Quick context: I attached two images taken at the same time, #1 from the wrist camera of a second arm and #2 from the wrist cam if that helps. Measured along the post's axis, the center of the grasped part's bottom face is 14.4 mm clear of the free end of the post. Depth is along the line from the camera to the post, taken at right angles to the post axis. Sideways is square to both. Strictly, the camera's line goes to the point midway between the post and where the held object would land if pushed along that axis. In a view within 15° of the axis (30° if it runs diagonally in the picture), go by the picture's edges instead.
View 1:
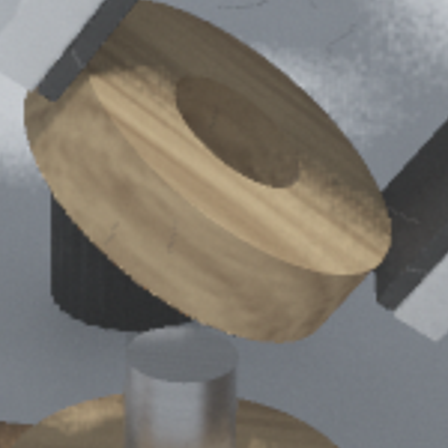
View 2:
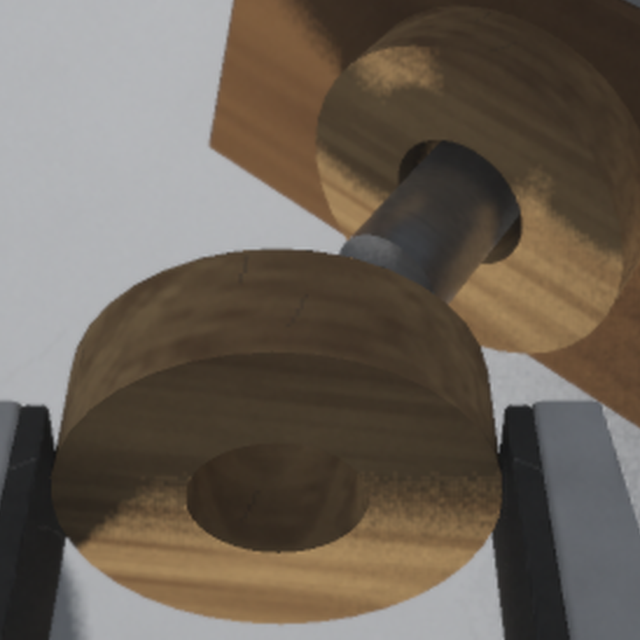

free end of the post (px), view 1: [181, 354]
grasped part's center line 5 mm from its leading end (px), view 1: [211, 161]
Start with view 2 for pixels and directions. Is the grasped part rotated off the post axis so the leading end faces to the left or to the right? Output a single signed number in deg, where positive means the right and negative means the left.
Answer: -33
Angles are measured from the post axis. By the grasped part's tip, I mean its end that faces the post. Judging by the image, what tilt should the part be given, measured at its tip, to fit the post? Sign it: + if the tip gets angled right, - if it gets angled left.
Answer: 33°
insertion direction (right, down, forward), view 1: [0.01, 0.92, 0.38]
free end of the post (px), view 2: [386, 286]
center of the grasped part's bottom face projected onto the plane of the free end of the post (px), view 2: [379, 277]
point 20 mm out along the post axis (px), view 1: [187, 144]
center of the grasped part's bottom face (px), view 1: [177, 201]
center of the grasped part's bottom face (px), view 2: [280, 390]
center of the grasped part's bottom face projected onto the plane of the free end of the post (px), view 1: [173, 351]
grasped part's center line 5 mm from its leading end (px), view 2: [278, 451]
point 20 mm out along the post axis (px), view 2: [243, 451]
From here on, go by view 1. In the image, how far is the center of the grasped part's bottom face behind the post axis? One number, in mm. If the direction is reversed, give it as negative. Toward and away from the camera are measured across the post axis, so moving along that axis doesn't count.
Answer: 0.5
